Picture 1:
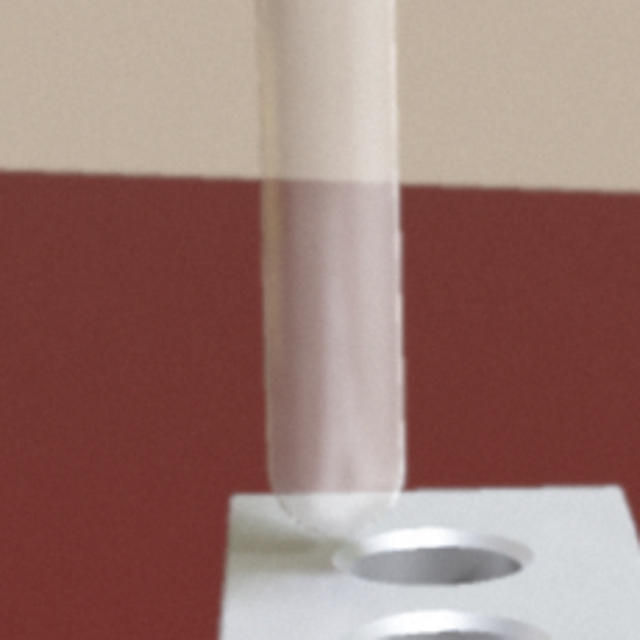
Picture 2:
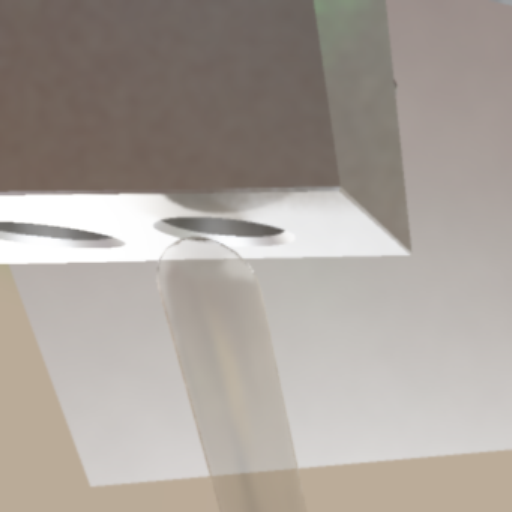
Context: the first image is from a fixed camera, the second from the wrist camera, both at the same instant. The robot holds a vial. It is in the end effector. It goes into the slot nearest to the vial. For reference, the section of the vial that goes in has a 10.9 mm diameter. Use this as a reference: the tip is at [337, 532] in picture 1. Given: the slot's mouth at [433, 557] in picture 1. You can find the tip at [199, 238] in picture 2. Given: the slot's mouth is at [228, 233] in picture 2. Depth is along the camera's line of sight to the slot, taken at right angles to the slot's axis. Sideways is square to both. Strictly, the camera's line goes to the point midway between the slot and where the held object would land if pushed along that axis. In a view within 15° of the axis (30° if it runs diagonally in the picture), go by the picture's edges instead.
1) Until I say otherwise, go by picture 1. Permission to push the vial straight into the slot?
Not yet. Move the vial 8 mm right. Then push it straight in.
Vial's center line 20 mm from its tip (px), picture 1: [331, 289]
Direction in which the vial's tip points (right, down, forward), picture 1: [0.03, 0.99, 0.12]
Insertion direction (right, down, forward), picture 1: [0.03, 0.99, 0.12]
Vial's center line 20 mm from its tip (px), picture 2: [240, 409]
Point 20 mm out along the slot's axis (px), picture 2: [262, 389]
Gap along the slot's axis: 2 mm
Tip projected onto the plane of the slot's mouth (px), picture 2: [194, 217]
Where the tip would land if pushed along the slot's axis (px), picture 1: [338, 558]
